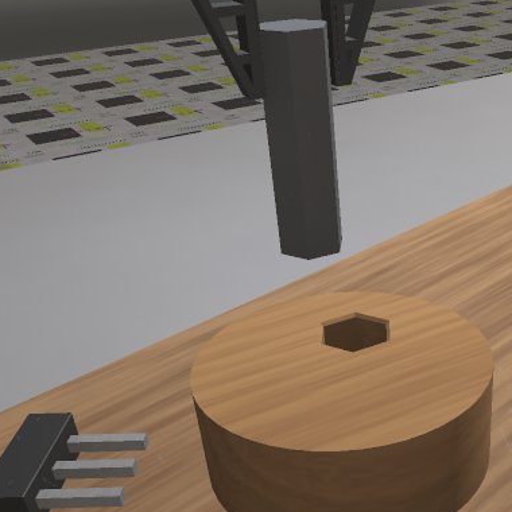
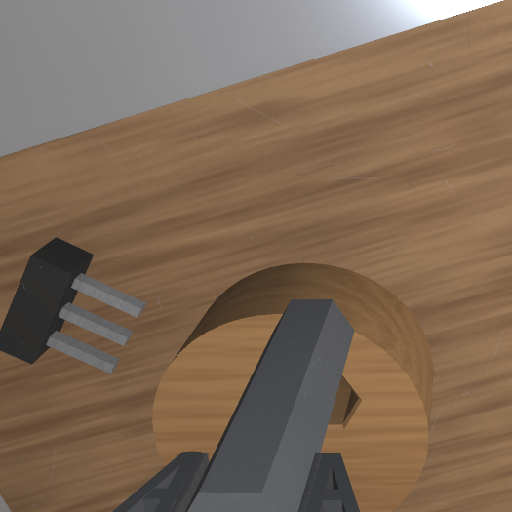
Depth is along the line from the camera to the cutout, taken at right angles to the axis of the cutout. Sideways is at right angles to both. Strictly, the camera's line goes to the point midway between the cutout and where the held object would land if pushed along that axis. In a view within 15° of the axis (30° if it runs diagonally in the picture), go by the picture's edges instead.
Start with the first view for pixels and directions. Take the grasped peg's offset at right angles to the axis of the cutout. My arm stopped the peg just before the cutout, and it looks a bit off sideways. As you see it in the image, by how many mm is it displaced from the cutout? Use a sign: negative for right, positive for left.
+10.4 mm
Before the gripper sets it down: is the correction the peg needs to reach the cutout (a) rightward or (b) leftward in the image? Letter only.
a
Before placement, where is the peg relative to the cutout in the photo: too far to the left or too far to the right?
It's too far to the left.
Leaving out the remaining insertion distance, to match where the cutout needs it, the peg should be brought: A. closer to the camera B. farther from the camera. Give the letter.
A
